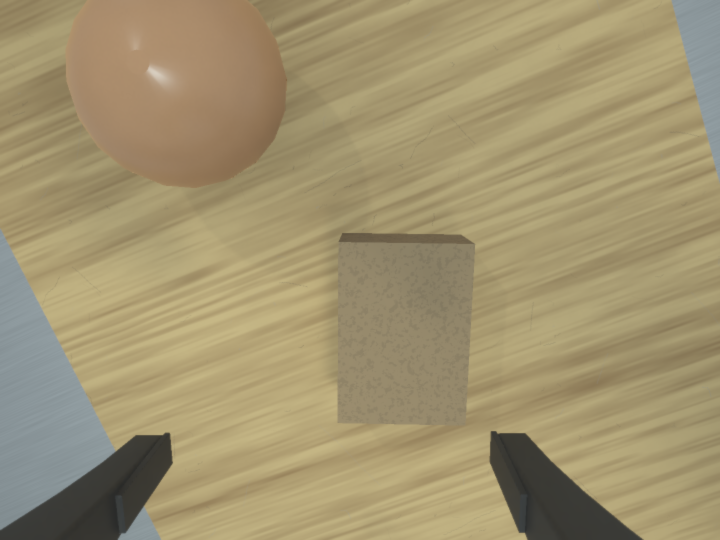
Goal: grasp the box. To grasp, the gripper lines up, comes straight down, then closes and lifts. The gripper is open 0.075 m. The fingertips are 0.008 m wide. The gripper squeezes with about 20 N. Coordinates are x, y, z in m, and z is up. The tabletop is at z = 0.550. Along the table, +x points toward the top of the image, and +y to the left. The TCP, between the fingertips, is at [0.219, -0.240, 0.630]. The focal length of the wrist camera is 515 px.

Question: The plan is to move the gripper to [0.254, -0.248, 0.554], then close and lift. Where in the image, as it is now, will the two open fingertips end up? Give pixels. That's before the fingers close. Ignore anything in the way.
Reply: [265, 252] and [468, 250]

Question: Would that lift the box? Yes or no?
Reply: Yes

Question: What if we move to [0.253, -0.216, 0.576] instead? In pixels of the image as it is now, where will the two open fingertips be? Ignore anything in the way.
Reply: [153, 267] and [380, 265]

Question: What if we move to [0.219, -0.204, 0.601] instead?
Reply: [86, 394] and [340, 392]

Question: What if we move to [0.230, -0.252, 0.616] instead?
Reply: [234, 383] and [523, 381]
